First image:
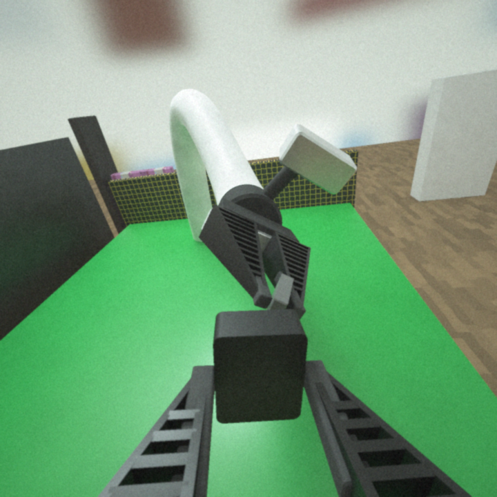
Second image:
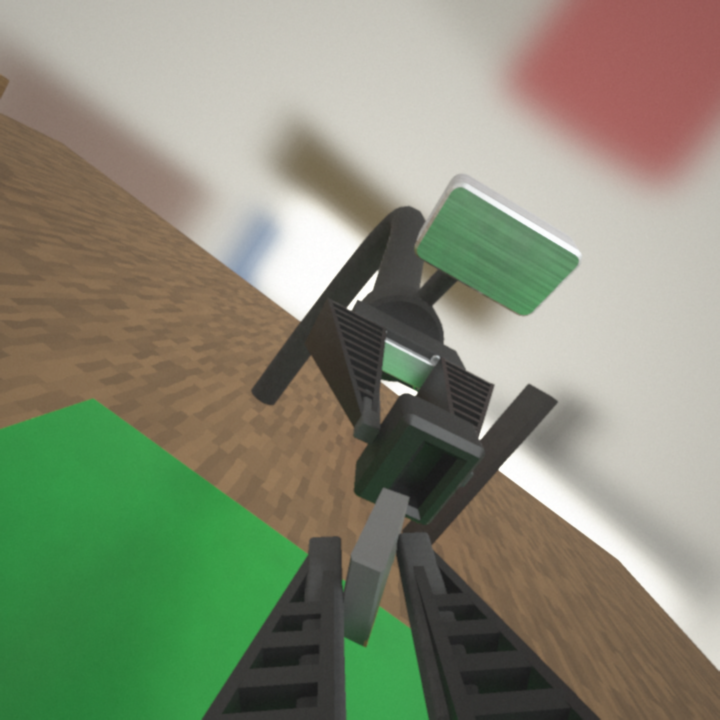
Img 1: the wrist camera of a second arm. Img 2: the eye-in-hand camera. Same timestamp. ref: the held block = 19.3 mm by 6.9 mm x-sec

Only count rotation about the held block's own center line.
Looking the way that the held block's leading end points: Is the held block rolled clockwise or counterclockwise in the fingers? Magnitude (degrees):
10° clockwise
